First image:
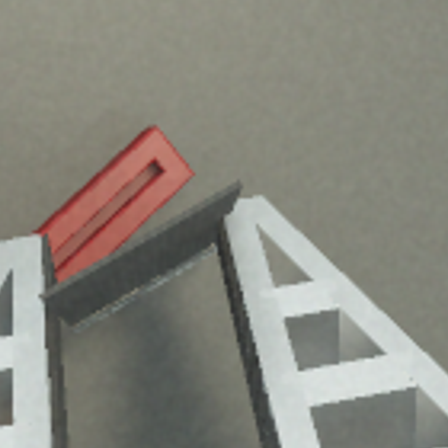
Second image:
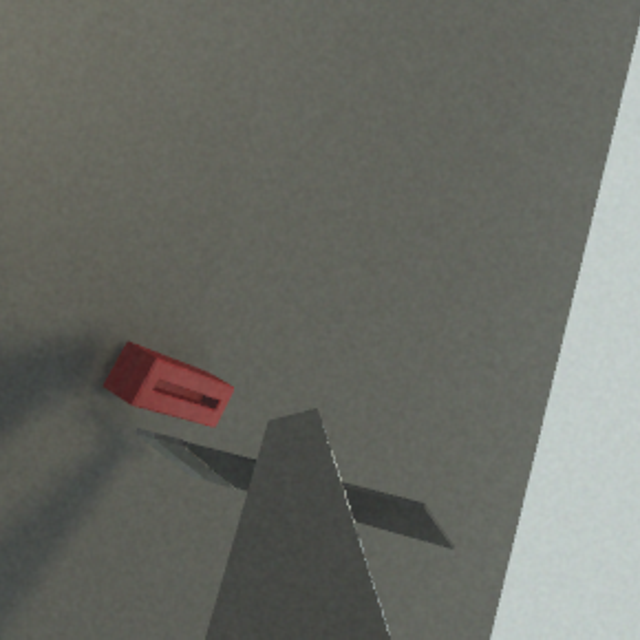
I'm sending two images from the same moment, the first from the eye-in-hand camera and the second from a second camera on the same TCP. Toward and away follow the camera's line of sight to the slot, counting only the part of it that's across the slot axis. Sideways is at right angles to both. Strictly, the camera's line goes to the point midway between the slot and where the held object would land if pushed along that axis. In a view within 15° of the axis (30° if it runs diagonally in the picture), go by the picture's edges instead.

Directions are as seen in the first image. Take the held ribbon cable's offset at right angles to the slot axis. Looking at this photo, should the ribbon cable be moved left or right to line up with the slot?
It should be moved left.
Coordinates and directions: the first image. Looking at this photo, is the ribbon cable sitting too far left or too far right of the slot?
It's sitting too far right.
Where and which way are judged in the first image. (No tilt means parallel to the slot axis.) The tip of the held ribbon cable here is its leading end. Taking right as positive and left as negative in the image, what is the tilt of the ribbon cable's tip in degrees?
10°
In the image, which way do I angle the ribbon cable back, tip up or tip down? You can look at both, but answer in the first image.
Tip up
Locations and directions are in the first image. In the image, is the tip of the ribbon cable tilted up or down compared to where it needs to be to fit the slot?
down
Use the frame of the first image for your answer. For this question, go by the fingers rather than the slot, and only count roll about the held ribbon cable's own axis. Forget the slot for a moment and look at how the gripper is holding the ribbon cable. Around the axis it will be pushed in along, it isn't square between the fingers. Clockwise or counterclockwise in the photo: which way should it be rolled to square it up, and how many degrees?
clockwise, 18 degrees
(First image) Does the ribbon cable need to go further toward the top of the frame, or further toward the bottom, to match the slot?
Further toward the top
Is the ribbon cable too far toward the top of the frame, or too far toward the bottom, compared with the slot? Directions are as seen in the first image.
Too far toward the bottom
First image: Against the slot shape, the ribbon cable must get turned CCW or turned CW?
CCW
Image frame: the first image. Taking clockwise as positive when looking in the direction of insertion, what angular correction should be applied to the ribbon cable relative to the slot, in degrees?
-14°
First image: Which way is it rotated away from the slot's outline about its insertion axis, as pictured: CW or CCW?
CW
